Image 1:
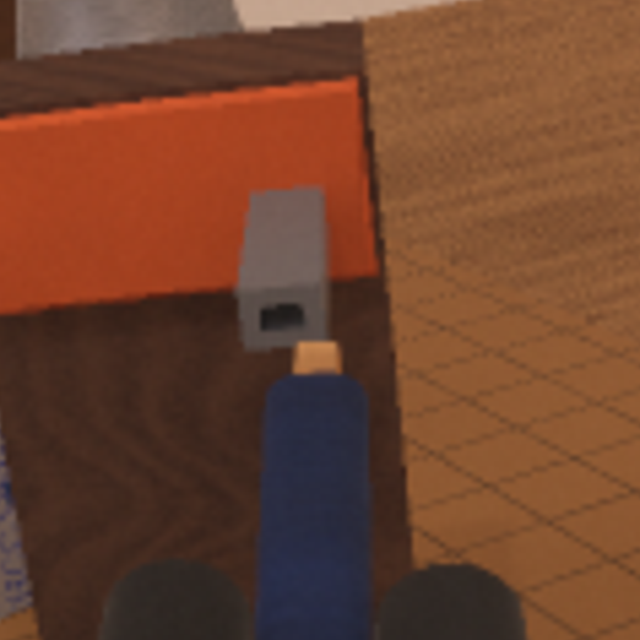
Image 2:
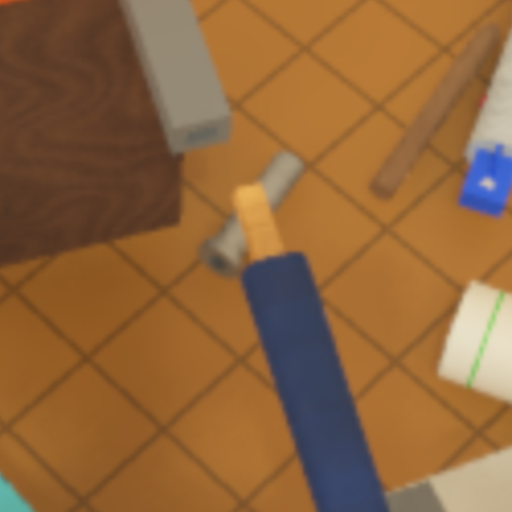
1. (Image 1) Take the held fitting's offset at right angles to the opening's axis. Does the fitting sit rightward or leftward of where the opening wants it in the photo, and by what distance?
Rightward, 3.6 mm

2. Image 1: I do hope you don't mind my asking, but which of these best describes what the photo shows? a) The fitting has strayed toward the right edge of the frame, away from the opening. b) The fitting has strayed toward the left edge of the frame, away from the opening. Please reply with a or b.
a

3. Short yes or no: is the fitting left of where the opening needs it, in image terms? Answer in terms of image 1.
No

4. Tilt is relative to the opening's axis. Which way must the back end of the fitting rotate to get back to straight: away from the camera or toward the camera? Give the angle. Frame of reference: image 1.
Toward the camera, 5°

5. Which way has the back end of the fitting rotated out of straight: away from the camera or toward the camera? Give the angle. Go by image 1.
Away from the camera, 5°
